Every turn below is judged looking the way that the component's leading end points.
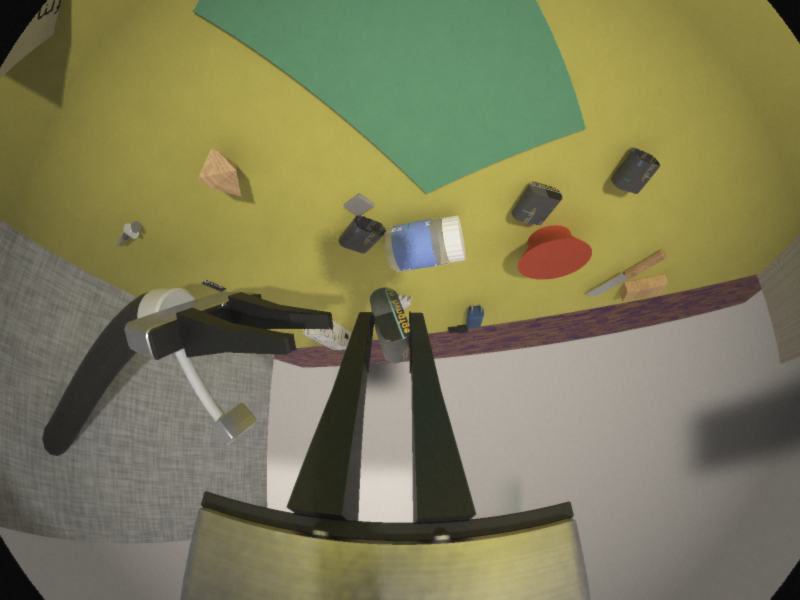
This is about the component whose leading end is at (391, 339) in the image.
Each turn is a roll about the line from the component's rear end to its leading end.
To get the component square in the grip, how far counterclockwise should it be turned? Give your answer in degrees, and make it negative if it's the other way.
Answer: -20

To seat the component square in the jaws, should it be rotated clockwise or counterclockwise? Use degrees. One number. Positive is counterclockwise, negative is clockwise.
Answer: -20
